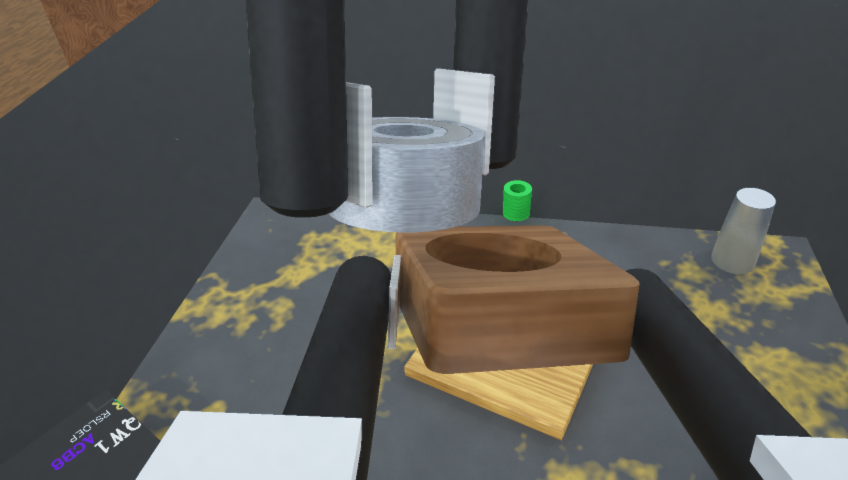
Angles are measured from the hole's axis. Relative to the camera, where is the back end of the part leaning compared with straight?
Toward the camera
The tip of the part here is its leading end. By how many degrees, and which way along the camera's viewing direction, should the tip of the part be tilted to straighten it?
5° toward the camera
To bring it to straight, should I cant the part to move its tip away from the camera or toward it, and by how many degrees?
Tip toward the camera, 5°
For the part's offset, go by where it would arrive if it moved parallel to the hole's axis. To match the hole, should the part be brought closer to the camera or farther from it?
Farther
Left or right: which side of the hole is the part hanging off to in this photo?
left
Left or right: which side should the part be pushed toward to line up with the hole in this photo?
right
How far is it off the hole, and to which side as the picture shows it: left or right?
19.0 mm to the left
